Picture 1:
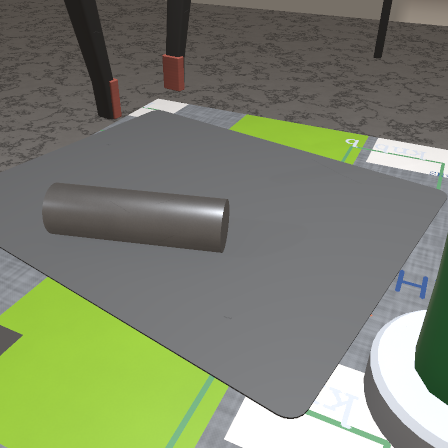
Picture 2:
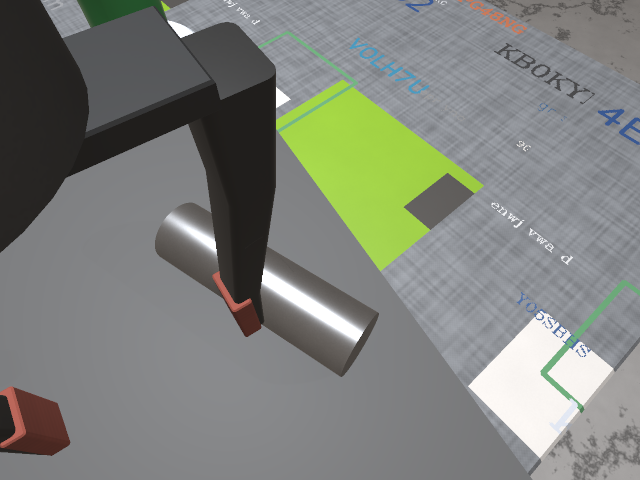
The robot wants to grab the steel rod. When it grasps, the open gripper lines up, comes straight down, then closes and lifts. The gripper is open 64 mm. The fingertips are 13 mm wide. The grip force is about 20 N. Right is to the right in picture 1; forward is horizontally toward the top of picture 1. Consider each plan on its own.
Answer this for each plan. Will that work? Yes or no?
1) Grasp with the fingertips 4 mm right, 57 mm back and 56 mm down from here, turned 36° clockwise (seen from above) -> No
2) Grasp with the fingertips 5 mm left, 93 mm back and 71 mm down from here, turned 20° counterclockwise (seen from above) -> No
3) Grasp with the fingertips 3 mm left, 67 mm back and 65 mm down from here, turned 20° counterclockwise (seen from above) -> Yes
